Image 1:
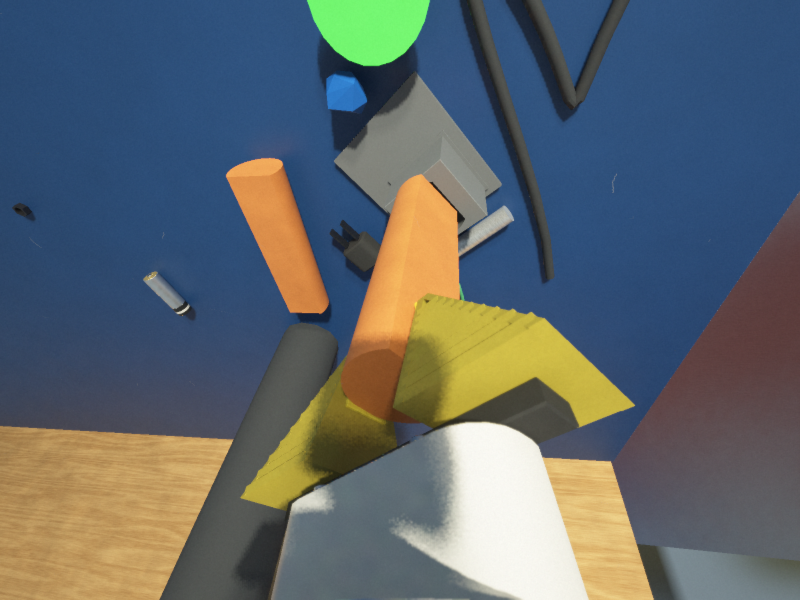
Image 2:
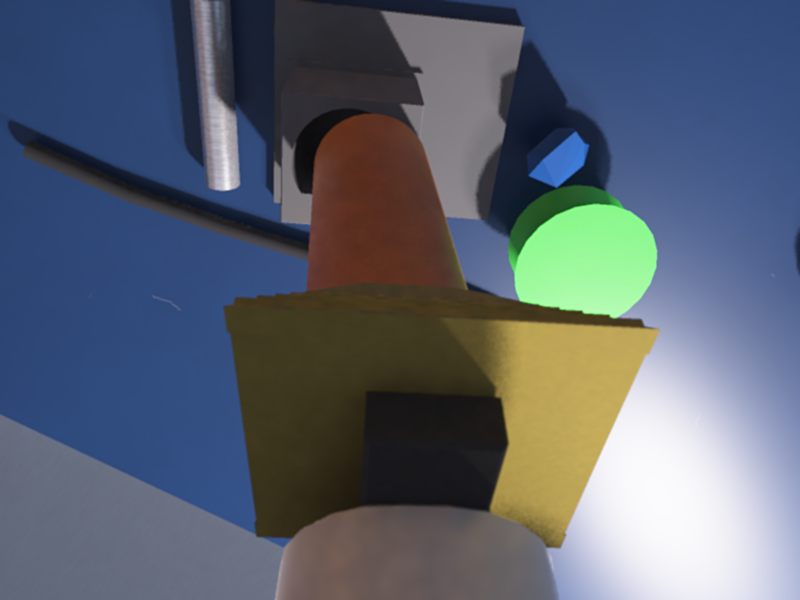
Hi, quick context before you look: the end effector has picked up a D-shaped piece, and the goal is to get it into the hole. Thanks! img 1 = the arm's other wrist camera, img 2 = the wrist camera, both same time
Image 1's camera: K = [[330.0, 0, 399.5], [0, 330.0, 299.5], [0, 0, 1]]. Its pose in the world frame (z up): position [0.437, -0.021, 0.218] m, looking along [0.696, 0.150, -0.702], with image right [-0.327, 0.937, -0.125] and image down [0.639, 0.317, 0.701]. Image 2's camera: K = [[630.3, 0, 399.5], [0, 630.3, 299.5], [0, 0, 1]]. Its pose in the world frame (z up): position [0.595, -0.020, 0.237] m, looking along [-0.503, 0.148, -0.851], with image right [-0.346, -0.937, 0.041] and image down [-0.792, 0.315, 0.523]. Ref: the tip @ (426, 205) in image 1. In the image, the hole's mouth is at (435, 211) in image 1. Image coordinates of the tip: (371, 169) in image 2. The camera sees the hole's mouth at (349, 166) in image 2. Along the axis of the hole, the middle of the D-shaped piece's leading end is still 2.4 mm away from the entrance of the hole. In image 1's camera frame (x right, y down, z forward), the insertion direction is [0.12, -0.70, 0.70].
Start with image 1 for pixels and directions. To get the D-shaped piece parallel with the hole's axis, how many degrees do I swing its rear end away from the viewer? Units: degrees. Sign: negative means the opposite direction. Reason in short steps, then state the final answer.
If it were straight, the D-shaped piece would be seen about 29° from end-on
It's seen about 24° from end-on
Its rear end leans 29 - 24 = 5° toward the viewer, so its tip points away from the viewer
Answer: 5

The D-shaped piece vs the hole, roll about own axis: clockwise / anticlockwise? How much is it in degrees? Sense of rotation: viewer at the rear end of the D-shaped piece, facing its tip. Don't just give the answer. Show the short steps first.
Across its tip, its midline runs from (404, 183) to (446, 226)
Matched to the hole, that would run from (405, 182) to (445, 227)
So it's rolled about 2° anticlockwise
Answer: Anticlockwise, 2°

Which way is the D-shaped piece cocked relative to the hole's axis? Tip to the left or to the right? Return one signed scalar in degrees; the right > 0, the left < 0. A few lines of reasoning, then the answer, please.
Tip at (426, 205)
50 mm back along its center line: (420, 251)
If it were straight, that would be at (419, 258)
The difference has a component of 0.5 px to the right
At about 2.14 px/mm, that's 0.5 / 2.14 = 0.2 mm
Its rear end leans asin(0.2 / 50) = 0° that way
Answer: 0

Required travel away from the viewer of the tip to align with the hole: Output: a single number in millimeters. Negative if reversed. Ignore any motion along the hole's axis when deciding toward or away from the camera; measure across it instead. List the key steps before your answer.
Image 1: tip at (426, 205), hole at (435, 211)
Image 2: tip at (371, 169), hole at (349, 166)
Let g be the gap along the axis, d the offset away from image 1's camera, and s the offset to the right in image 1
s ≈ -5.5 mm
In image 1 it looks -3.0 mm out along the axis: 0.5 g + 0.87 d + 0.02 s = -3.0
In image 2 it looks 0.4 mm out along the axis: 0.34 g - 0.68 d + 0.66 s = 0.4
Solving: g = 2.4 mm, d = -4.7 mm
Answer: 4.7
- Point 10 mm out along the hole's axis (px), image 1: (434, 220)
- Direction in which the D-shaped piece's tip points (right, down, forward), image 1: [0.12, -0.64, 0.76]
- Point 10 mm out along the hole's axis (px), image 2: (348, 177)
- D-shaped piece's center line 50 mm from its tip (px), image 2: (380, 249)
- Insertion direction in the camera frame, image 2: [-0.04, -0.52, 0.85]
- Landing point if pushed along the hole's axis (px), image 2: (371, 167)
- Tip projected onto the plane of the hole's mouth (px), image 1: (426, 203)

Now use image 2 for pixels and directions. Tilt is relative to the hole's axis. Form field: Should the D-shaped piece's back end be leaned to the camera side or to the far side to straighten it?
The back end should be leaned 4° to the camera side.

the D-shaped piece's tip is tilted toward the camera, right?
yes

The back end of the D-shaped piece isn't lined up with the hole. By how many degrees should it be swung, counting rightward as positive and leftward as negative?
-3°

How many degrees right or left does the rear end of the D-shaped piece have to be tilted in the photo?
3° left.
